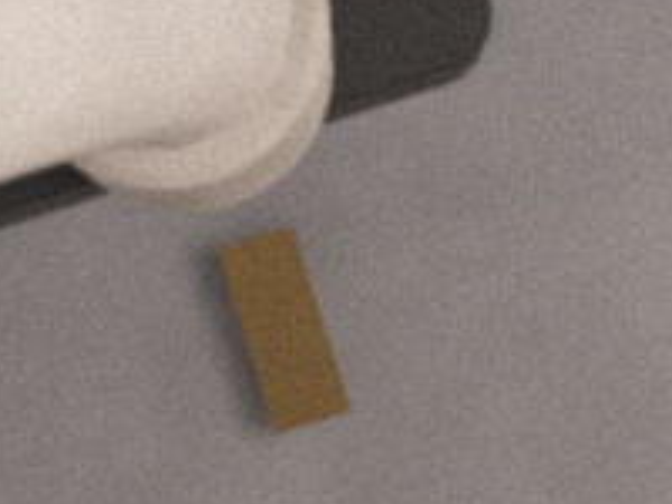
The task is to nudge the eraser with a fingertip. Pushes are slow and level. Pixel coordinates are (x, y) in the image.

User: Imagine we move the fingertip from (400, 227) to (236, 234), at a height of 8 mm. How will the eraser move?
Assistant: It slides, and turns counterclockwise by about 30° (seen from above).
